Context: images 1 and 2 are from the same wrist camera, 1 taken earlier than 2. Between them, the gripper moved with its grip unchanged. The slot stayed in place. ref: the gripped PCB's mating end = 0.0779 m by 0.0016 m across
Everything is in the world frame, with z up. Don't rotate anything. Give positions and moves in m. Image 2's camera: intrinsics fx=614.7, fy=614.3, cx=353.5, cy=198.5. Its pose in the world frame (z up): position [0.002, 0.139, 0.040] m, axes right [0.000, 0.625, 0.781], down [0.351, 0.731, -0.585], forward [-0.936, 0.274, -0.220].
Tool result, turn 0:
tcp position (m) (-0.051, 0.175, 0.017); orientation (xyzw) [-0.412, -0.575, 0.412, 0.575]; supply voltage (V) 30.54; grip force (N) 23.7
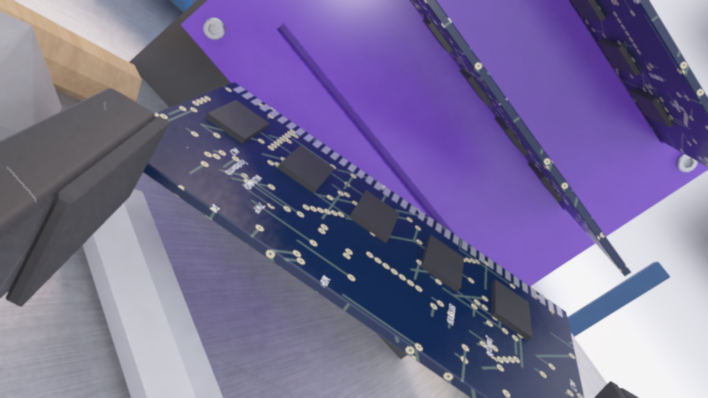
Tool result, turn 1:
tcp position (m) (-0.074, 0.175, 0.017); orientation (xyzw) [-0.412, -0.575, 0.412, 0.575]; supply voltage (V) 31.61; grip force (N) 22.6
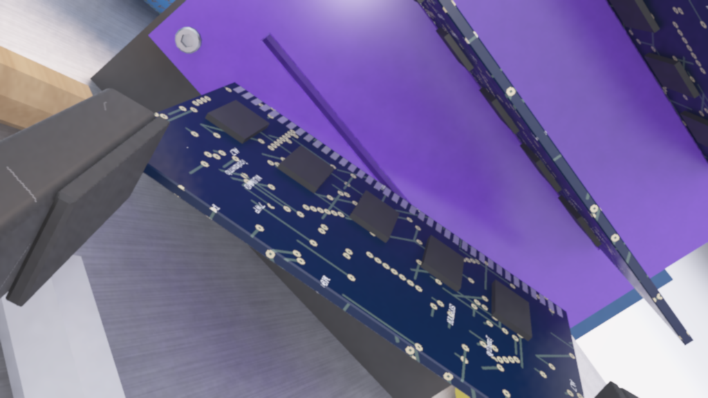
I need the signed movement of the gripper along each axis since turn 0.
(-0.023, 0.000, 0.000)
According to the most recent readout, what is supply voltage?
31.61 V
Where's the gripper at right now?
(-0.074, 0.175, 0.017)
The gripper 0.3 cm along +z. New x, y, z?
(-0.074, 0.175, 0.020)
